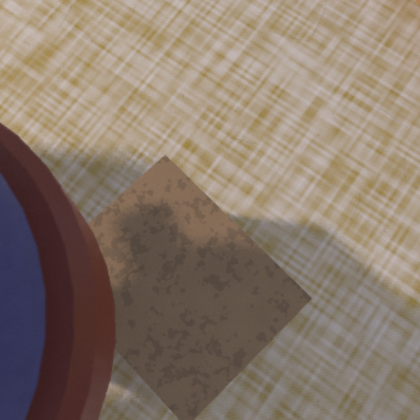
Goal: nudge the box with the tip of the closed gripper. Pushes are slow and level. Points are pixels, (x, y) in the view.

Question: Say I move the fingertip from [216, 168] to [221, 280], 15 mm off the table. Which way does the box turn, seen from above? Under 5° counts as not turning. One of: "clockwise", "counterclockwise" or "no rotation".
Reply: clockwise
